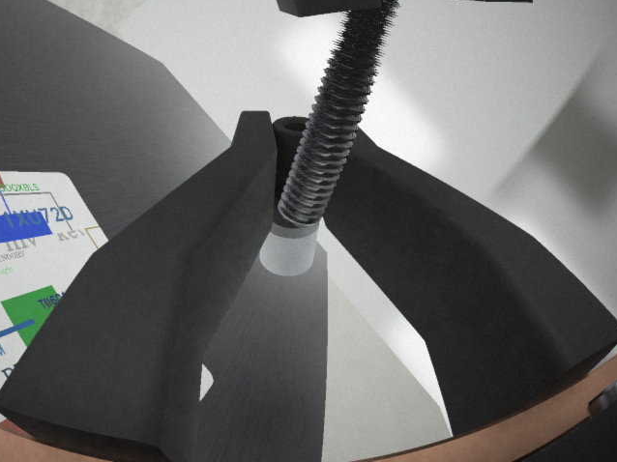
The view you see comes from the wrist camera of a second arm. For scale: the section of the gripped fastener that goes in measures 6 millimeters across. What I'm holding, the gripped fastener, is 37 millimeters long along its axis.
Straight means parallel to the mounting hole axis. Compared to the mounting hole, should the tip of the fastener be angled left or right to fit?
Right.
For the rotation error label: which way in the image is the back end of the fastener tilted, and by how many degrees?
Right, 13°
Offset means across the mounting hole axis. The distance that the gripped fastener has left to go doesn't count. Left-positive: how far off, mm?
-1.3 mm
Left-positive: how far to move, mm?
1.3 mm
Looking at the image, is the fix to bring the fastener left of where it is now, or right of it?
The fix is to bring it left.
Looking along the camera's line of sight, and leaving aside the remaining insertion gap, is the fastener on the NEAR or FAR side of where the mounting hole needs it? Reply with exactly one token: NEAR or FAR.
NEAR
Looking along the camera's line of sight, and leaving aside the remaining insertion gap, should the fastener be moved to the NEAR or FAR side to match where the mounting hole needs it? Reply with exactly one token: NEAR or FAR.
FAR
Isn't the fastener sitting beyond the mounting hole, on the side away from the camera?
No
